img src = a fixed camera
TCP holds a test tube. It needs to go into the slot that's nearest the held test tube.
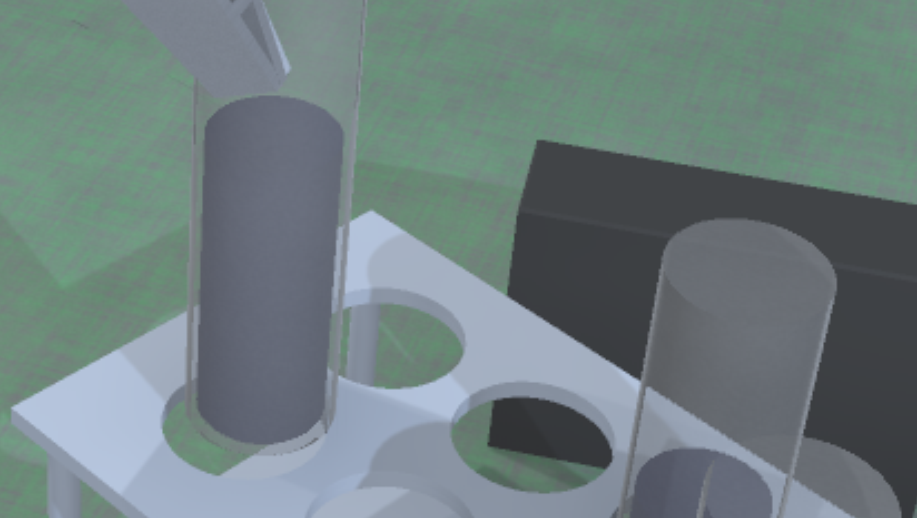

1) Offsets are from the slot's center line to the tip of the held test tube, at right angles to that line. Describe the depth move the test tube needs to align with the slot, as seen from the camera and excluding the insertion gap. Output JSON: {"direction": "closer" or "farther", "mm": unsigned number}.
{"direction": "closer", "mm": 2.8}
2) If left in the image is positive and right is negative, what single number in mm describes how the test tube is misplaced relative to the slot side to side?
-2.3 mm
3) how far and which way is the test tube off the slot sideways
2.3 mm right
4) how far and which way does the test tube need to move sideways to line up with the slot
2.3 mm left
